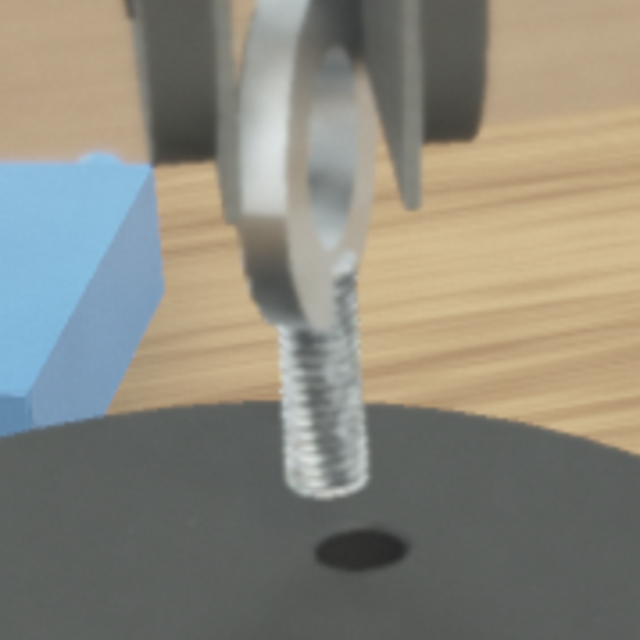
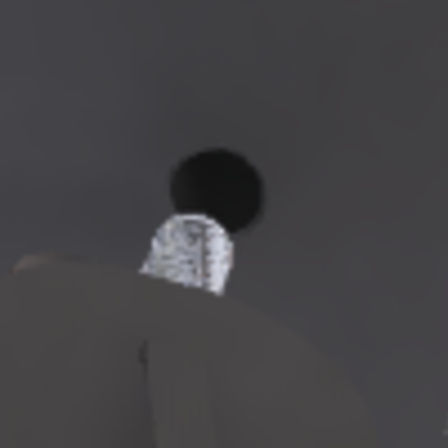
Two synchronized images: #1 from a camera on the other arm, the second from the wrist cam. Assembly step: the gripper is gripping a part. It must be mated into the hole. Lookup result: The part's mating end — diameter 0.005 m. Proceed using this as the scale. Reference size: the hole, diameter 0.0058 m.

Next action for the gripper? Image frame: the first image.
Move the part 1.8 mm right. Then push it straight in.
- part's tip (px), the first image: (327, 480)
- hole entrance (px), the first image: (360, 546)
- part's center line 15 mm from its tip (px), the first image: (314, 252)
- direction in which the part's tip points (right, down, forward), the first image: [0.02, 0.84, 0.54]
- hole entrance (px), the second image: (215, 195)
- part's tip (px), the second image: (192, 249)
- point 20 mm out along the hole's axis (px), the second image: (169, 338)
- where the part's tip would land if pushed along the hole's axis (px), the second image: (202, 218)
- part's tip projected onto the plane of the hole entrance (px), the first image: (331, 547)

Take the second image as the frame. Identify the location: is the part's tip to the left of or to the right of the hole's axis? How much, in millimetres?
left, 0.3 mm

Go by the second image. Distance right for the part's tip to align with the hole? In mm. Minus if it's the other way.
+0.3

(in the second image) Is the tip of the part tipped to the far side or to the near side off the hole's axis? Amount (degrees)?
0 degrees

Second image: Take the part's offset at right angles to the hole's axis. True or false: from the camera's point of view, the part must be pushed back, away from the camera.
False

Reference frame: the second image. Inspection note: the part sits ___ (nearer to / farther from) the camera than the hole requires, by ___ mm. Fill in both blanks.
Farther from, 1.8 mm
